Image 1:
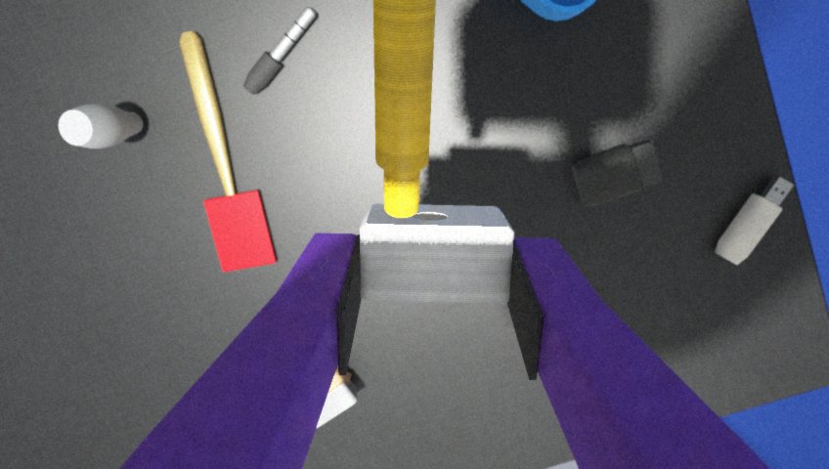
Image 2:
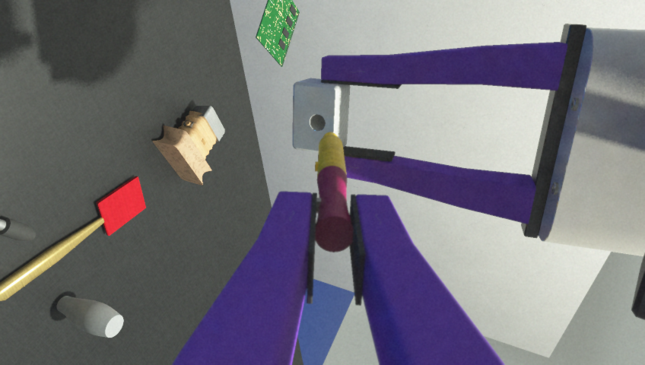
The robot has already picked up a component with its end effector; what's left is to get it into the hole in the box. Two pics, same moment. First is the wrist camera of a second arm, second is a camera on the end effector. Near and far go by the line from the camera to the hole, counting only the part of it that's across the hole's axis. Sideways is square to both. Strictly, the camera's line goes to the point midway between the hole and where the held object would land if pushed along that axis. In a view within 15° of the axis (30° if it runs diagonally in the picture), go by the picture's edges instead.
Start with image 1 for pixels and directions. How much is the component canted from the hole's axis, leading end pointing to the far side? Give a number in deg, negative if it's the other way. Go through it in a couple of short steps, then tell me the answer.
If it were straight, the component would be seen about 77° from end-on
It's seen about 56° from end-on
Its back end leans 77 - 56 = 21° to the near side, so its leading end points to the far side
Answer: 21
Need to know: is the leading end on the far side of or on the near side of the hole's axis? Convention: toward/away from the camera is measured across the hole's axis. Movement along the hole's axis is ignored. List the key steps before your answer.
Image 1: leading end at (401, 208), hole at (429, 216)
Image 2: leading end at (330, 139), hole at (317, 122)
Let g be the gap along the axis, d the offset away from image 1's camera, and s the offset to the right in image 1
s ≈ -6.0 mm
In image 1 it looks 1.4 mm out along the axis: 0.97 g + 0.23 d + 0.01 s = 1.4
In image 2 it looks -1.7 mm out along the axis: 0.43 g + 0.76 d - 0.48 s = -1.7
Solving: g = 3.4 mm, d = -7.9 mm
Answer: near side
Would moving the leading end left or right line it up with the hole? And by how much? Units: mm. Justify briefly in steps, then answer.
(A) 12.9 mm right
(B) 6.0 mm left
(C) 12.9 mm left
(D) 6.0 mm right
Leading end at (401, 208), hole at (429, 216)
Gap along the axis ≈ 3.3 mm
Pushed straight in, it lands at (401, 224)
Its miss has a component of 28.4 px left
Scale that way ≈ 4.74 px/mm
Offset = 28.4 / 4.74 = 6.0 mm
Answer: D
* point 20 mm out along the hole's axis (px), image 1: (432, 122)
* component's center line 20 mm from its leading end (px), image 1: (402, 117)
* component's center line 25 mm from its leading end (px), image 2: (331, 155)
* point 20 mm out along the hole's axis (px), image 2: (299, 132)
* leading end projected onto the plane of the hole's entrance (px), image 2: (333, 137)
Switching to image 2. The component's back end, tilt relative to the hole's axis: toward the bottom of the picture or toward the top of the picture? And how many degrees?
12° down
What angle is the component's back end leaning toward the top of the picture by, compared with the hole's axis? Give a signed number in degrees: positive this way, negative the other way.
-12
